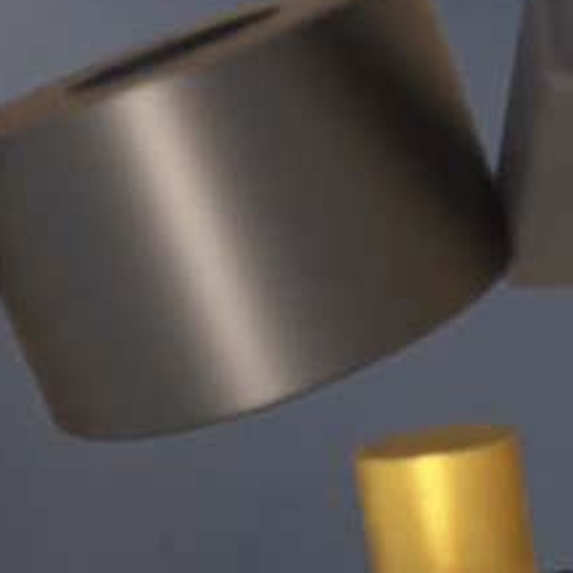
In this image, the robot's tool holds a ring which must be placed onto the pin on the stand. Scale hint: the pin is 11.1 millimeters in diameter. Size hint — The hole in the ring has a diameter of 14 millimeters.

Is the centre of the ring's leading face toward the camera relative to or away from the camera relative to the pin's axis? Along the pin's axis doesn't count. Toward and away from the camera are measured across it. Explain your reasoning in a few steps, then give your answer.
Leading end at (283, 329), pin at (434, 441)
Gap along the axis ≈ 9.6 mm
Pushed straight on, it lands at (307, 475)
Its miss has a component of 14.4 px toward the camera
Scale that way ≈ 2.79 px/mm
Offset = 14.4 / 2.79 = 5.2 mm
Final answer: toward
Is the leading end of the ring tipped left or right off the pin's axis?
right
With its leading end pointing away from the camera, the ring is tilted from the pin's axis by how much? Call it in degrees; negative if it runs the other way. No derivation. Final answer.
9
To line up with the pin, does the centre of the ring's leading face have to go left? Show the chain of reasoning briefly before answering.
Leading end at (283, 329), pin at (434, 441)
Gap along the axis ≈ 9.6 mm
Pushed straight on, it lands at (307, 475)
Its miss has a component of 130.6 px left
Scale that way ≈ 15.14 px/mm
Offset = 130.6 / 15.14 = 8.6 mm
Final answer: no
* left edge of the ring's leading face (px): (57, 412)
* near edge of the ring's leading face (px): (292, 399)
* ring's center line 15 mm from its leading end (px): (196, 107)
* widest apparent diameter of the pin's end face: 165 px
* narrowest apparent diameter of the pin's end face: 30 px
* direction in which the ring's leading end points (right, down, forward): [0.35, 0.89, 0.30]
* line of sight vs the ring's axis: 76°
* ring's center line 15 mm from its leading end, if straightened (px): (246, 92)
